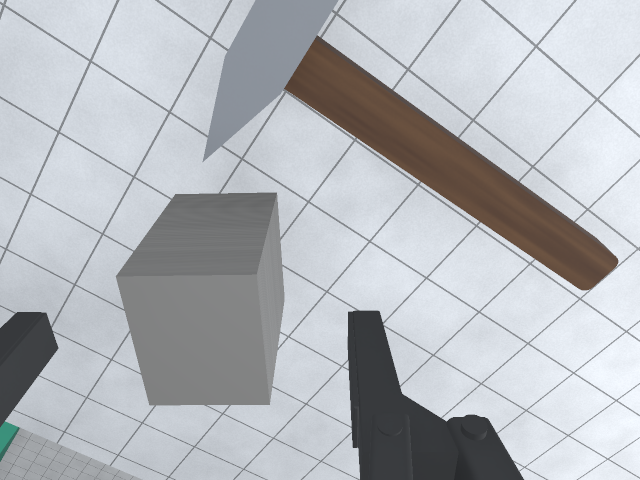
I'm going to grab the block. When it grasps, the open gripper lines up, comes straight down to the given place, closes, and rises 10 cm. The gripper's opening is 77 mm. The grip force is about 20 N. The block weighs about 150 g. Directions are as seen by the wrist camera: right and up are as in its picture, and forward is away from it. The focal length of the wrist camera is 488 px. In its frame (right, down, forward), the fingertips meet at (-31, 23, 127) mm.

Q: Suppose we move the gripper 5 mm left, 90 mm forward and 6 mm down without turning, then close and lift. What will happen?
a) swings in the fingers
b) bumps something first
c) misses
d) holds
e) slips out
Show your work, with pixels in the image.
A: Open fingertips: (151, 305) and (324, 304)
Their height above the table: 18 mm
Way in: clear.
The fingers overlap it by 49 mm from their tips.
Width at the pads: 43 mm
Once gripped, the pads press on it head-on.
Weight: about 150 g
Center of mass: (218, 290), 18 mm horizontally from the middle of where it's gripped
The pads can hold that.
Answer: d

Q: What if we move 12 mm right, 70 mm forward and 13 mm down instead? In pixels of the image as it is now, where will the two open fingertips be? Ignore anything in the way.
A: (177, 330) and (367, 329)

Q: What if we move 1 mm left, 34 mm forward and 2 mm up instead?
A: (108, 303) and (340, 302)
